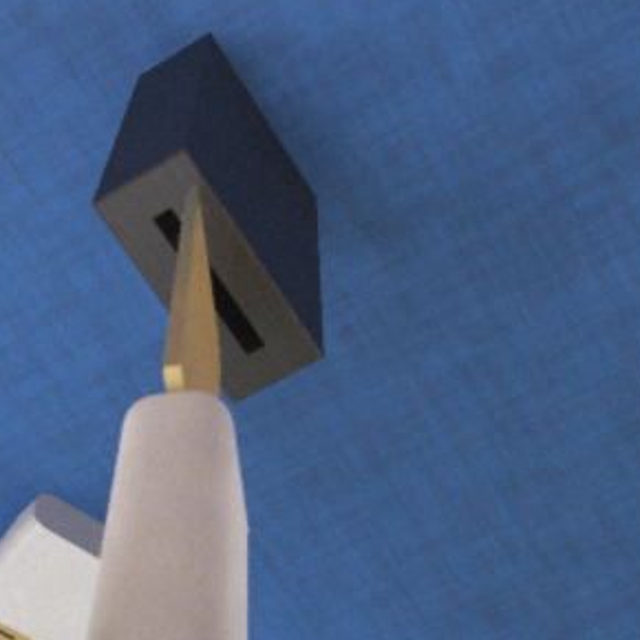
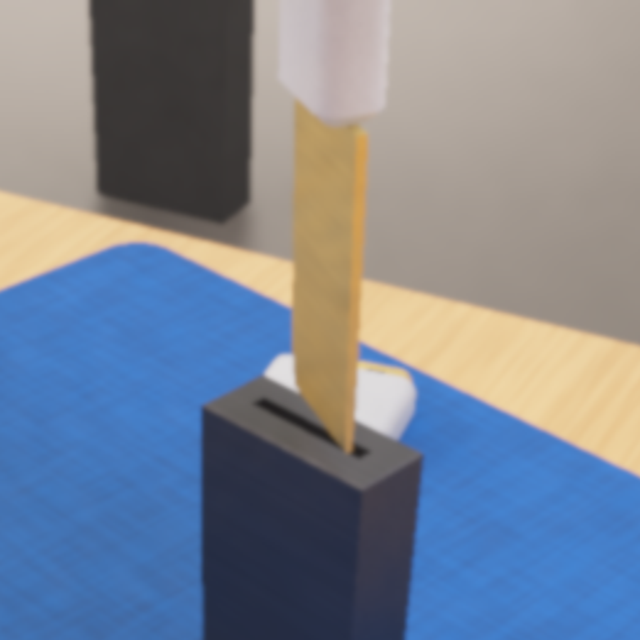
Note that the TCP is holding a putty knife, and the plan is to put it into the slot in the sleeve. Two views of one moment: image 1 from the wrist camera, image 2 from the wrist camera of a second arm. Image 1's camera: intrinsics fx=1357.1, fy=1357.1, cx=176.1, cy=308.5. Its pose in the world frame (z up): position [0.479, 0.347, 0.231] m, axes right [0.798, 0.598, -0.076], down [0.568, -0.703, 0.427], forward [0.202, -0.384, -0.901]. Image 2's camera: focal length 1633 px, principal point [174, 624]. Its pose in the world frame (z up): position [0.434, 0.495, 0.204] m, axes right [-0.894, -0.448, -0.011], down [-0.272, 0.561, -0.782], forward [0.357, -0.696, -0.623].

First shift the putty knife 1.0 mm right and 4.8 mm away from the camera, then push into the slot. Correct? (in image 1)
No. Twist the putty knife 25° counterclockwise, as seen from its tail end. Then make that move, and slide it straight in.
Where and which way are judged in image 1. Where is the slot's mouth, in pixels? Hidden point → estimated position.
[209, 283]
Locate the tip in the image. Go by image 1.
[204, 263]
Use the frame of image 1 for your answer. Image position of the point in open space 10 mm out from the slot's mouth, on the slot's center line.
[205, 314]
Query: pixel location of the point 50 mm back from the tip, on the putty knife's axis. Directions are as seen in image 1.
[188, 463]
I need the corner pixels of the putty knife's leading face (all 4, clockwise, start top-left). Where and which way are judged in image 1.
[190, 186], [197, 185], [218, 337], [212, 338]
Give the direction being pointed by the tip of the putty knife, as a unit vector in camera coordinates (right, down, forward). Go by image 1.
[0.05, -0.42, 0.91]
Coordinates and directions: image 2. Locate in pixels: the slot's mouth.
[310, 427]
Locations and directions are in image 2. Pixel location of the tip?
[321, 417]
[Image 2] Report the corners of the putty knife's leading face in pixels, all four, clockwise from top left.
[294, 384], [299, 383], [351, 452], [345, 453]
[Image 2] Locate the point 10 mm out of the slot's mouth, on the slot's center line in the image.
[312, 373]
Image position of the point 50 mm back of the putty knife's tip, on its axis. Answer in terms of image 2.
[330, 113]
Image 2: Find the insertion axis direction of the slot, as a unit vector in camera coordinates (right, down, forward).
[0.01, 0.78, 0.62]
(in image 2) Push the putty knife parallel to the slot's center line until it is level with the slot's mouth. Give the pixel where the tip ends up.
[320, 442]
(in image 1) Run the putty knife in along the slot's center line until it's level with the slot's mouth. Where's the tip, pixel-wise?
[206, 249]
